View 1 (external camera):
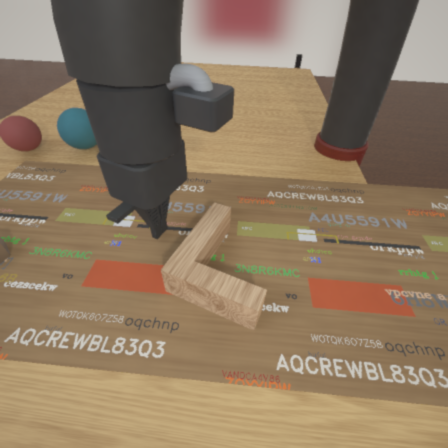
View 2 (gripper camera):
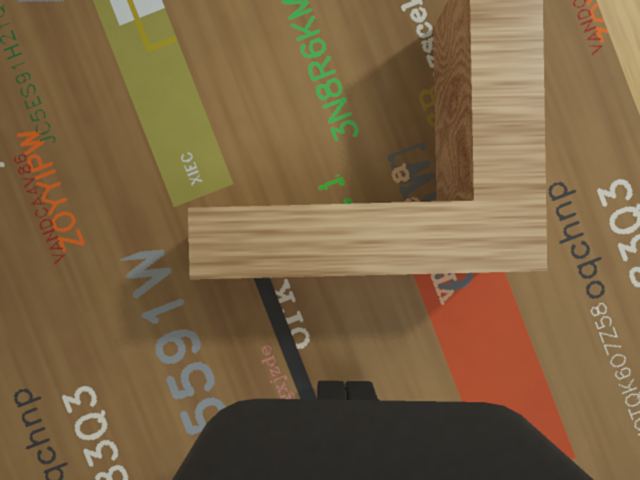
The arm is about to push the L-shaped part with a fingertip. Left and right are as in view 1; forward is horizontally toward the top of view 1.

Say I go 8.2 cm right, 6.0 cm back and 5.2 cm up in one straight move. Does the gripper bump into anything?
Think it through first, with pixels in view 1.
Path of the gripper's tip: [160, 232] to [233, 241]
Height above the table: 0.6 cm to 5.8 cm
After 4.9 cm, a finger hits the L-shaped part at [194, 226].
Answer: Yes
